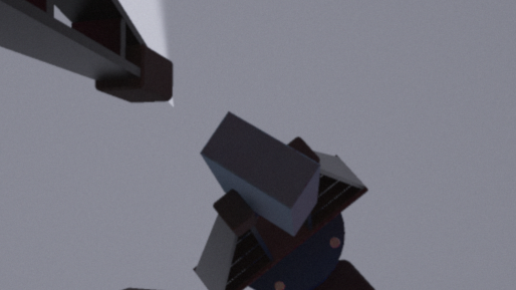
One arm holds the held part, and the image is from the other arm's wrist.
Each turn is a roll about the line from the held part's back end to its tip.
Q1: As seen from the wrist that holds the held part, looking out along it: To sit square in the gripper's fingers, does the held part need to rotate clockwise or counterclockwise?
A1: Counterclockwise

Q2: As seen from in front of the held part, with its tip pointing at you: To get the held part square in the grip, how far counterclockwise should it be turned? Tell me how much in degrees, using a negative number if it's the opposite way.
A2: -17.8

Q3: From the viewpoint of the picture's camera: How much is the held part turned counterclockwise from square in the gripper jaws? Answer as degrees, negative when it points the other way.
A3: 17.8
